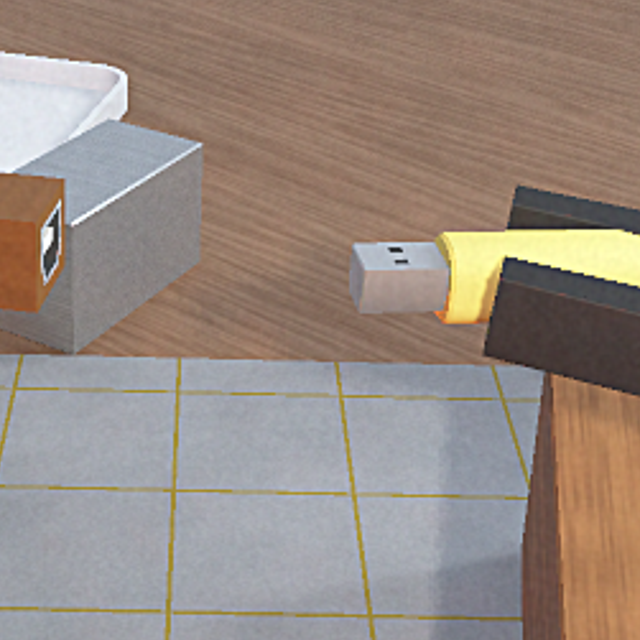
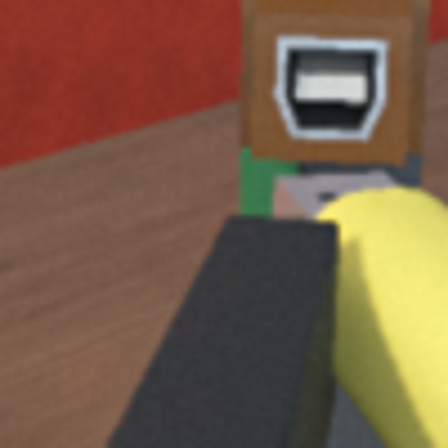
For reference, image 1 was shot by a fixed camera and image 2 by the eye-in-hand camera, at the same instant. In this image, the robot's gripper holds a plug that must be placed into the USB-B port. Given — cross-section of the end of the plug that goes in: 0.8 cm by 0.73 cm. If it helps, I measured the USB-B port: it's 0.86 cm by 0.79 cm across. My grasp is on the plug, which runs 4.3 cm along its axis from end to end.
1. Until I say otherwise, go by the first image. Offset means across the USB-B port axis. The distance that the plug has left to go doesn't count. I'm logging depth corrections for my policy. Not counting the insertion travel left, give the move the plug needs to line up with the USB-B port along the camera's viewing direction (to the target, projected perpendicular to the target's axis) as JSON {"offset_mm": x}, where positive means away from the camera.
{"offset_mm": -1.1}
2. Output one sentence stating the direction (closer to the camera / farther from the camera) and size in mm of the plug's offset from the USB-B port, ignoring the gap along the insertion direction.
The plug is 1.1 mm farther from the camera.
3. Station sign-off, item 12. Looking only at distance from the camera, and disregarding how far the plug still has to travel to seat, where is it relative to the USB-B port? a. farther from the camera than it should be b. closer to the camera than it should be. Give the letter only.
a
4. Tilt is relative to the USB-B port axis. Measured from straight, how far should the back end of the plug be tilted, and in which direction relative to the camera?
16.1°, toward the camera
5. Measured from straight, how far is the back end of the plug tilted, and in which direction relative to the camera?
16.1°, away from the camera
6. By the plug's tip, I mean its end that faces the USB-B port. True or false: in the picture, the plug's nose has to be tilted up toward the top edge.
True
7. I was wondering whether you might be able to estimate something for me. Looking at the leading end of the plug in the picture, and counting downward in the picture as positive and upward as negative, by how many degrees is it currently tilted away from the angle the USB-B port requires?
+7.4°
